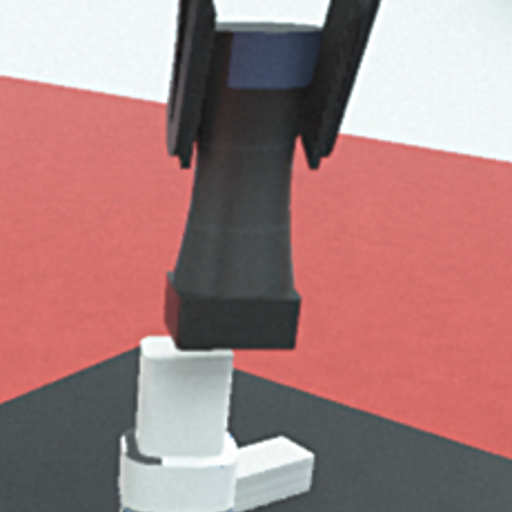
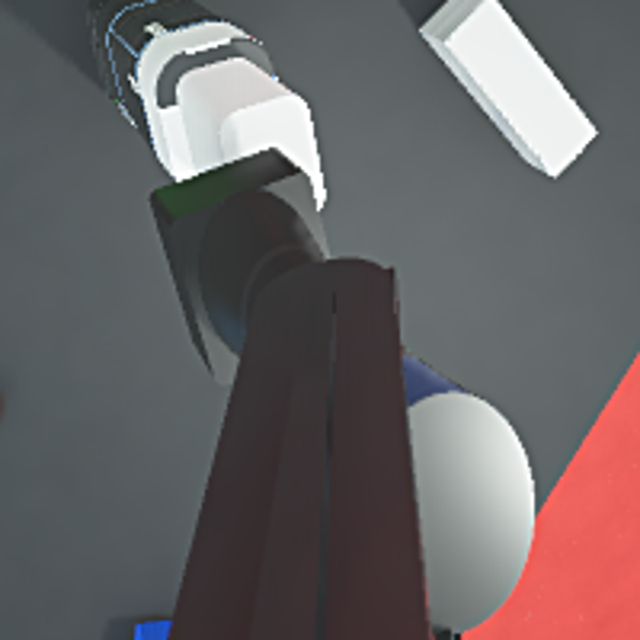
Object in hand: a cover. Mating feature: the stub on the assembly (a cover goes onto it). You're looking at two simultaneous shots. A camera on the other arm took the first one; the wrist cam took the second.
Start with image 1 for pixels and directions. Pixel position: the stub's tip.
(187, 348)

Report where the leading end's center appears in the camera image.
(227, 334)

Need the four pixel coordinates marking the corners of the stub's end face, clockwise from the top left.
(140, 336), (226, 337), (236, 360), (145, 359)

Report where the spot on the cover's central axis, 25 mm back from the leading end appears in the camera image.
(237, 233)

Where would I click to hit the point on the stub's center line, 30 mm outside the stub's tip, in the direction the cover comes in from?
(196, 232)

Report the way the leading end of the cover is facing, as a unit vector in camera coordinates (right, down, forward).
[-0.02, 0.89, 0.46]

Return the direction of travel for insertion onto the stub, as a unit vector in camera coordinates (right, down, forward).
[-0.02, 0.89, 0.46]

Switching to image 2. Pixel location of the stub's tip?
(273, 166)

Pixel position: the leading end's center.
(236, 247)

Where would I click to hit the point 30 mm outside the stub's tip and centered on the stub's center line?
(346, 234)

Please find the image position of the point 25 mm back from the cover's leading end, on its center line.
(292, 318)

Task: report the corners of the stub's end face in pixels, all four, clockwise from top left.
(215, 117), (305, 89), (328, 212), (242, 240)

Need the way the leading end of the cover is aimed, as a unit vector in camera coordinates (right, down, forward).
[-0.35, -0.29, 0.89]

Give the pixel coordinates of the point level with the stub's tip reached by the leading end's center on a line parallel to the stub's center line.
(221, 229)

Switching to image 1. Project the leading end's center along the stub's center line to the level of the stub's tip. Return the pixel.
(224, 365)

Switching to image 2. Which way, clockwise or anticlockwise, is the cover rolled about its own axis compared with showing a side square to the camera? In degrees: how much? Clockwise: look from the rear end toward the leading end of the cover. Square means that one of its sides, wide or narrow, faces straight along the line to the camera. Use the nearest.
20 deg clockwise

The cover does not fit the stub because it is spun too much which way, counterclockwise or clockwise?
counterclockwise

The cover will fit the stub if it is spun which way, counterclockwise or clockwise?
clockwise

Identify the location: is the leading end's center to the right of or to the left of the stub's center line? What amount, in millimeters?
9 mm left

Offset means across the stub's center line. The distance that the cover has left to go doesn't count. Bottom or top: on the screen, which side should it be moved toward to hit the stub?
top

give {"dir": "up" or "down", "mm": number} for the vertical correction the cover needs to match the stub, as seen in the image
{"dir": "up", "mm": 10}

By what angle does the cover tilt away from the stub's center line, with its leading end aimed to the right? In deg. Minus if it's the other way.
0

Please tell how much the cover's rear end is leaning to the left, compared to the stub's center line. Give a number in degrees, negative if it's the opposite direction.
0

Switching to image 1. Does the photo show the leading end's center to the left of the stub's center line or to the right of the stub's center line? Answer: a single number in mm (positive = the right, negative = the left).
10
